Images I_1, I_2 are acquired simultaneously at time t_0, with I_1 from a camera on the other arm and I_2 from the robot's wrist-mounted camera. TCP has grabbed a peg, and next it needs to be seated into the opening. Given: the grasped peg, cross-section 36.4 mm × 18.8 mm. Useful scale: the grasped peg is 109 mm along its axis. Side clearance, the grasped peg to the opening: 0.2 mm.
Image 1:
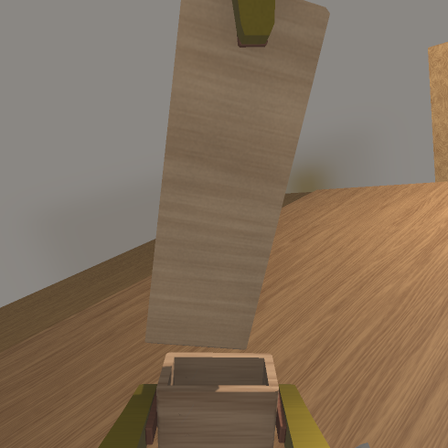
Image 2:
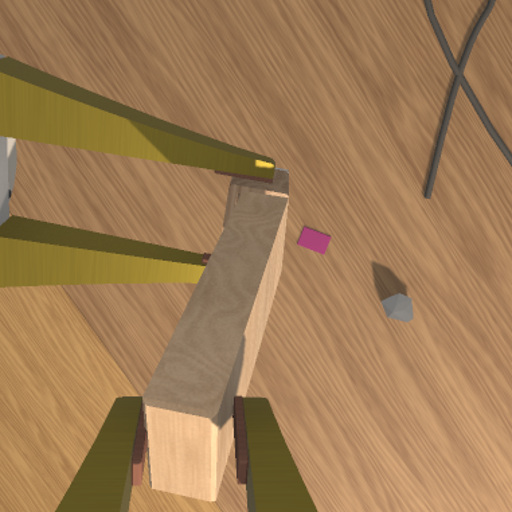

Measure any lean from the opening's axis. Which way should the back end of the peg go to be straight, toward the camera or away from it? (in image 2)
Toward the camera, by 8°.

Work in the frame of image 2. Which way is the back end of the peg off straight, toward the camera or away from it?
Away from the camera, by 8°.

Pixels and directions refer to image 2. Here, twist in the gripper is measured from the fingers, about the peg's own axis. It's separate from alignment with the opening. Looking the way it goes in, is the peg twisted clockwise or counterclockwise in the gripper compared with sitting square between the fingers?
It's twisted counterclockwise in the gripper.

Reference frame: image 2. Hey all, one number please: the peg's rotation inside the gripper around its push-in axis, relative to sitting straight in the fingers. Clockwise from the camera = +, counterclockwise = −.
-2°

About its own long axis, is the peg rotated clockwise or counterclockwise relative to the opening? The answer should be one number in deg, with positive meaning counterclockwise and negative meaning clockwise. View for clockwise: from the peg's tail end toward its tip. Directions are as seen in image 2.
5

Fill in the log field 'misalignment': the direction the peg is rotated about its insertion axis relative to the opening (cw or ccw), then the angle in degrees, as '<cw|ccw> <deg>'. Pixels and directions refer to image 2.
ccw 5

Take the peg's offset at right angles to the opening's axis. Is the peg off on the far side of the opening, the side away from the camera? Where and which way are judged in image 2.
No

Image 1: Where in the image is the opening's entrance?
(219, 370)

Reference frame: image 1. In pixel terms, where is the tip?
(196, 333)

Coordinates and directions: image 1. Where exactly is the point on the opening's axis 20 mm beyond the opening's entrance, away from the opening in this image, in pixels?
(221, 324)

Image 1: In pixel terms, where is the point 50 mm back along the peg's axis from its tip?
(218, 209)

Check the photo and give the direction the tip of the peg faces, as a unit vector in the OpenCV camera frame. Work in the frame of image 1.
[-0.22, 0.88, 0.42]

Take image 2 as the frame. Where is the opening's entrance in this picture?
(251, 234)

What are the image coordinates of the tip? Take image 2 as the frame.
(263, 231)

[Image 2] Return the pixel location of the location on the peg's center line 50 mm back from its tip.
(234, 307)

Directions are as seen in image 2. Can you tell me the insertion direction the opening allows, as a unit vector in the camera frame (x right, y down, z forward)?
[0.04, -0.43, 0.90]

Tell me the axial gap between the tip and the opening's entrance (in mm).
13.8 mm

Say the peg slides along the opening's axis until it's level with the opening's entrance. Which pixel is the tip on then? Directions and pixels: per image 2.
(264, 217)

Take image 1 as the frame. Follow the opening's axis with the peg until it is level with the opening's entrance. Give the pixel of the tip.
(196, 364)

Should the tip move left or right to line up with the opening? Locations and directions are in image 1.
right

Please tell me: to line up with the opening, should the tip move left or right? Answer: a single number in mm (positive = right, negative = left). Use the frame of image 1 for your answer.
9.1
